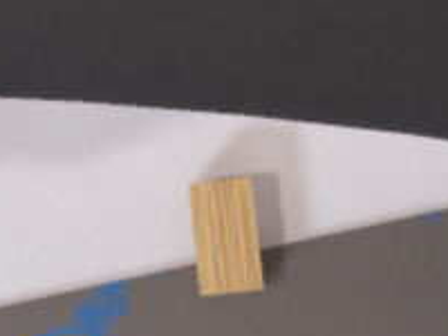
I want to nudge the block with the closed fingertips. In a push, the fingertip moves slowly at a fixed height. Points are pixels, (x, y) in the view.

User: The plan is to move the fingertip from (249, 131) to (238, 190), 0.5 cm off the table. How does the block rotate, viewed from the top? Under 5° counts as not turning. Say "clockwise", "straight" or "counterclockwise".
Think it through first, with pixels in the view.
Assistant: In the view, it goes mostly down.
The center of mass is at (225, 237).
The push's line passes through the center of mass.
Pushing down, through the center of mass, slides it with almost no turn.
Answer: straight
